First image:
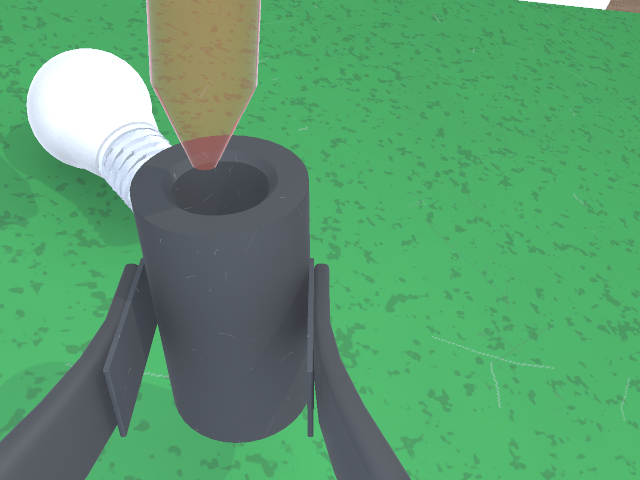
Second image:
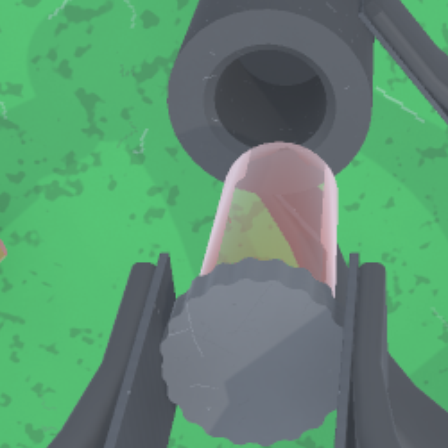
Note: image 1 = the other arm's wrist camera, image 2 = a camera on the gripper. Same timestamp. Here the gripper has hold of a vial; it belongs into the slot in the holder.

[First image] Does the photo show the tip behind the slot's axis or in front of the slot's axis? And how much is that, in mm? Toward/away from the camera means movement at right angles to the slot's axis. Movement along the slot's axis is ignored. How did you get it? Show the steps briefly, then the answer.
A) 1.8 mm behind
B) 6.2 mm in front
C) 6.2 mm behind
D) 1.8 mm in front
The first image: tip at (204, 164), slot at (220, 180)
The second image: tip at (286, 159), slot at (269, 105)
Let g be the gap along the axis, d the offset away from the first image's camera, and s the offset to the right in the first image
s ≈ -2.5 mm
In the first image it looks 3.2 mm out along the axis: 0.83 g + 0.56 d + 0.01 s = 3.2
In the second image it looks 4.3 mm across the axis (right is positive): -0.88 d + 0.47 s = 4.3
Solving: g = 8.1 mm, d = -6.2 mm
Final answer: B
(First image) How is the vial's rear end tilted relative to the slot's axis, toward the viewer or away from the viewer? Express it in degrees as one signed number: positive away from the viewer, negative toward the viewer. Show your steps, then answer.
If it were straight, the vial would be seen about 57° from end-on
It's seen about 61° from end-on
Its rear end leans 61 - 57 = 4° away from the viewer, so its tip points toward the viewer
Final answer: 4
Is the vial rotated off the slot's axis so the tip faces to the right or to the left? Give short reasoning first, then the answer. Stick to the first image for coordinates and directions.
Tip at (204, 164)
20 mm back along its center line: (204, 53)
If it were straight, that would be at (190, 57)
The difference has a component of 13.9 px to the right
At about 6.38 px/mm, that's 13.9 / 6.38 = 2.2 mm
Its rear end leans asin(2.2 / 20) = 6° that way, so its tip points to the left
Final answer: Left
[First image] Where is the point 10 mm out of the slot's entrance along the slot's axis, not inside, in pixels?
(215, 135)
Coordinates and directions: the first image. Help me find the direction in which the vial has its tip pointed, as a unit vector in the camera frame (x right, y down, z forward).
[-0.10, 0.82, 0.57]
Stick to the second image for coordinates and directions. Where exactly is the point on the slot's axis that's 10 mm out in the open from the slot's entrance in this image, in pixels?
(264, 132)
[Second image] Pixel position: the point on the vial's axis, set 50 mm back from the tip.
(265, 299)
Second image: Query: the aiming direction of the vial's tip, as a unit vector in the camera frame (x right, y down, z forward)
[-0.04, -0.37, 0.93]
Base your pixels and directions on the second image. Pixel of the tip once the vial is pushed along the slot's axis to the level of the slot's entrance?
(289, 138)
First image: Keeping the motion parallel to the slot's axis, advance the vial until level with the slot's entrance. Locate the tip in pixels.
(209, 201)
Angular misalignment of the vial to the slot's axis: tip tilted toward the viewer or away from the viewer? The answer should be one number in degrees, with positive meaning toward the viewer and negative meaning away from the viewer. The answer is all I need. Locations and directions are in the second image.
-7
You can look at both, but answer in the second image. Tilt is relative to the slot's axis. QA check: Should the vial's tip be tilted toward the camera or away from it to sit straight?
The tip should be tilted 7° toward the camera.
